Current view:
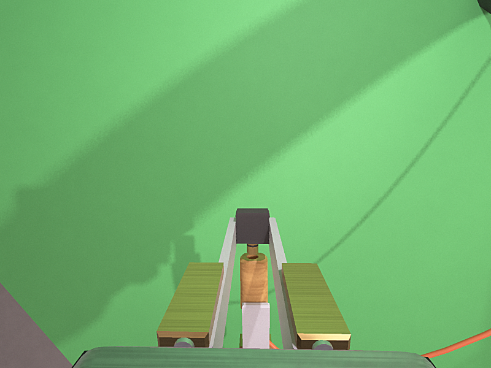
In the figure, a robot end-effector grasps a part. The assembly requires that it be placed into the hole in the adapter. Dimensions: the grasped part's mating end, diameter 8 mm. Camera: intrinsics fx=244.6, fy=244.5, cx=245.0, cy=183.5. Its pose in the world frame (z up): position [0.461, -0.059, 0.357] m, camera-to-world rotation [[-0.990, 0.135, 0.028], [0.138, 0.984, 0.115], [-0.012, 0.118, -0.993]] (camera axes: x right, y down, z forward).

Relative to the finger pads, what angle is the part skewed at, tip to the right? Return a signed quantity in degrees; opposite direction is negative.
0.0
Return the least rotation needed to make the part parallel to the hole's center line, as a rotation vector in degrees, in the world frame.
[8, -1, 0]
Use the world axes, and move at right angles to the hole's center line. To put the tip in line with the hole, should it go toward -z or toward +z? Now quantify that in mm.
8.9 mm -z
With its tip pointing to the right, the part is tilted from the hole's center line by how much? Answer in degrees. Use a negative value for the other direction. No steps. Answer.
-0.3
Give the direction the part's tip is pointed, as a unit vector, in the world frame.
[0.13, 0.99, -0.10]
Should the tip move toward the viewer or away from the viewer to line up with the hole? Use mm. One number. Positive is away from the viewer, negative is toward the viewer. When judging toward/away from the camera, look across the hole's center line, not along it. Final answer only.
8.9
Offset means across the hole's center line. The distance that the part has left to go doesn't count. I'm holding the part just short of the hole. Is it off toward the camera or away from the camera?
It's off toward the camera.
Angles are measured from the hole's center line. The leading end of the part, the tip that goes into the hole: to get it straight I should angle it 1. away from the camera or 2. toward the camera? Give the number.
2
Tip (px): (252, 252)
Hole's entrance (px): (252, 256)
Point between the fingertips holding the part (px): (252, 229)
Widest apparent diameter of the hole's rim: 12 px
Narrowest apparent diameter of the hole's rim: 4 px
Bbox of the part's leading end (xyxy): [246, 249, 258, 255]
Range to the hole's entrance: 18.5 cm
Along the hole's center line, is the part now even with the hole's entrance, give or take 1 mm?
No
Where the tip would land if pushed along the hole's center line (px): (252, 261)
